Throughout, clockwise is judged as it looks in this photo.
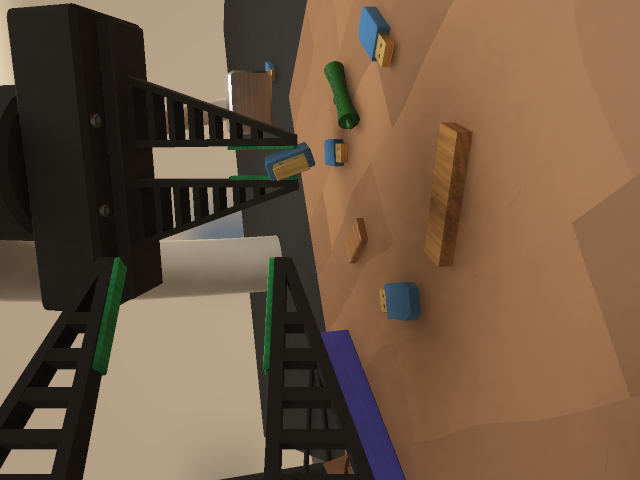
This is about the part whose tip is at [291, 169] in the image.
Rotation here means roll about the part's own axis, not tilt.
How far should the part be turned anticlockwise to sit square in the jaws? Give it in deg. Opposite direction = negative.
-19
